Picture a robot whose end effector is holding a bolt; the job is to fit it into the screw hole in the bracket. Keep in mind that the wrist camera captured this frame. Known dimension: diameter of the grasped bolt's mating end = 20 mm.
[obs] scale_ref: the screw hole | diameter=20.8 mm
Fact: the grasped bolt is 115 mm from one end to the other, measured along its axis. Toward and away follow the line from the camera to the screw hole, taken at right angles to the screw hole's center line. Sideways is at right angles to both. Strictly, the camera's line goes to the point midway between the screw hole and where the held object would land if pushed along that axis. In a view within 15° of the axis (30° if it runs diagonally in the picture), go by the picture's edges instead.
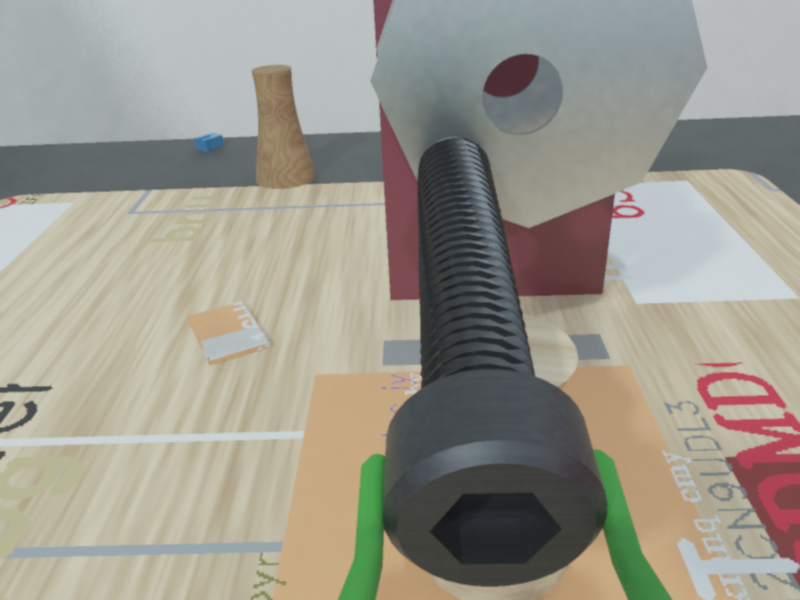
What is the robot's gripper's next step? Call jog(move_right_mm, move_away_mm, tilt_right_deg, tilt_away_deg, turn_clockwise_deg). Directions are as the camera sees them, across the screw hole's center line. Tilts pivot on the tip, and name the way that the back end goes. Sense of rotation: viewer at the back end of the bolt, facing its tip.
jog(22.8, -12.1, 2, -5, 0)
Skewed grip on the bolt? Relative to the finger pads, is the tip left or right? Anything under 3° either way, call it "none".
none
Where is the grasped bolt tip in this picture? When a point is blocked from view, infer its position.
(453,168)
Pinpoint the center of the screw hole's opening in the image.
(522,95)
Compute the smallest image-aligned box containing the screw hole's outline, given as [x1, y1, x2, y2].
[482, 53, 563, 135]
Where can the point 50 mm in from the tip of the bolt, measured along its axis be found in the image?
(465,268)
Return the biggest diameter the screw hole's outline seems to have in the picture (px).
85 px
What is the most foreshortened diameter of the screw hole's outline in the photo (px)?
77 px
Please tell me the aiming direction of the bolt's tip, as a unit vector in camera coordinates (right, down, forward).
[0.01, -0.58, 0.81]
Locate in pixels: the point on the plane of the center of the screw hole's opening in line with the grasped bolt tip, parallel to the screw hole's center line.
(453,167)
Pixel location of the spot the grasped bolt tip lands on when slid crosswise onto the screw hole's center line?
(523,96)
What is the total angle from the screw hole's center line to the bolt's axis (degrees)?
4.9°
